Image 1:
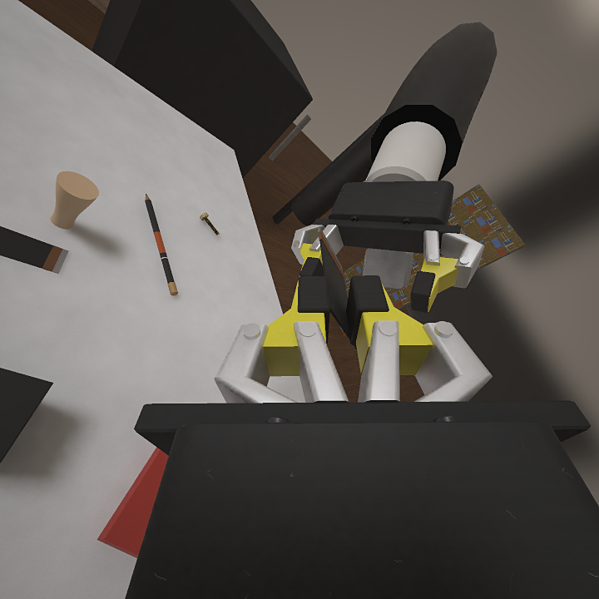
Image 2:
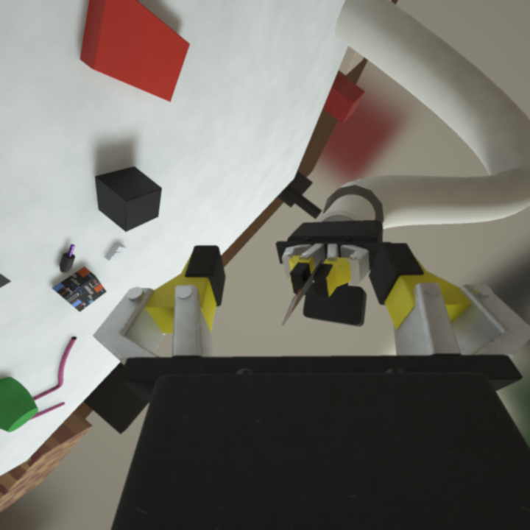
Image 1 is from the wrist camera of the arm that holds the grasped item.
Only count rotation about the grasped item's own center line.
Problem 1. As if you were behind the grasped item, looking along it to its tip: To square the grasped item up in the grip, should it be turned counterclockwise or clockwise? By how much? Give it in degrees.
clockwise, 27 degrees
